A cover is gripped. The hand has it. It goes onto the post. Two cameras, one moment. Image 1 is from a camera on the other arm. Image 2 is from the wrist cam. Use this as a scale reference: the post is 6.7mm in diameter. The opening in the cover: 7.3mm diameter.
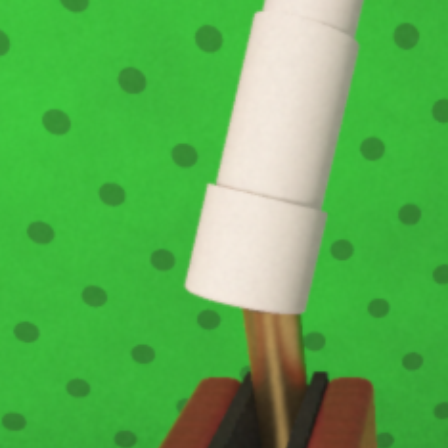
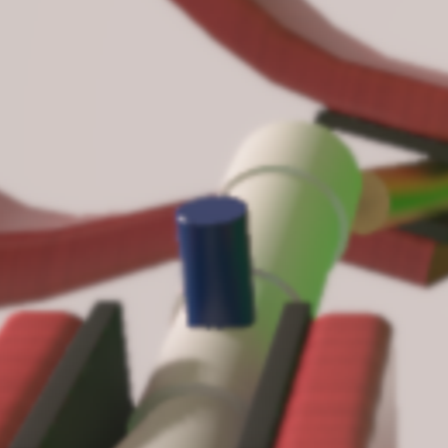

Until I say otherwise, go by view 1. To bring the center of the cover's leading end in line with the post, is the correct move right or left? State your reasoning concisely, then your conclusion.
Leading end at (245, 300), post at (270, 298)
Gap along the axis ≈ 3.2 mm
Pushed straight on, it lands at (249, 325)
Its miss has a component of 24.5 px left
Scale that way ≈ 8.95 px/mm
Offset = 24.5 / 8.95 = 2.7 mm
Answer: right
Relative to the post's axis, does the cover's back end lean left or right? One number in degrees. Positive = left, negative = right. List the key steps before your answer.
Leading end at (245, 300)
30 mm back along its center line: (307, 33)
If it were straight, that would be at (207, 19)
The difference has a component of 102.6 px right
At about 10.24 px/mm, that's 102.6 / 10.24 = 10.0 mm
Its back end leans asin(10.0 / 30) = 19° that way, so its leading end points left
Answer: -19
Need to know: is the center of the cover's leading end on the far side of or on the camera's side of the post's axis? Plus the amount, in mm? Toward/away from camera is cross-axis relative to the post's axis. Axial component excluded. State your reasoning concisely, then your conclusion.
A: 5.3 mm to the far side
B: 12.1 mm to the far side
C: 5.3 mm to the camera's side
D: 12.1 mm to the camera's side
View 1: leading end at (245, 300), post at (270, 298)
View 2: leading end at (298, 178), post at (360, 201)
Let g be the gap along the axis, d the offset away from view 1's camera, and s the offset to the right in view 1
s ≈ -2.7 mm
In view 1 it looks 0.1 mm out along the axis: 0.86 g + 0.5 d + 0.01 s = 0.1
In view 2 it looks 5.7 mm out along the axis: 0.52 g - 0.84 d + 0.15 s = 5.7
Solving: g = 3.2 mm, d = -5.3 mm
Answer: C
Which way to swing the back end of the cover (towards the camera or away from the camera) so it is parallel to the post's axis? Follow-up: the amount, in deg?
23° towards
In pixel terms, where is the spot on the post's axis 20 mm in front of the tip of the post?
(251, 136)
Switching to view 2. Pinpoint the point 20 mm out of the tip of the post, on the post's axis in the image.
(246, 224)
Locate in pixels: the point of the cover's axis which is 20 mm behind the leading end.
(263, 269)
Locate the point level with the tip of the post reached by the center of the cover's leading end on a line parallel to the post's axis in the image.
(315, 175)
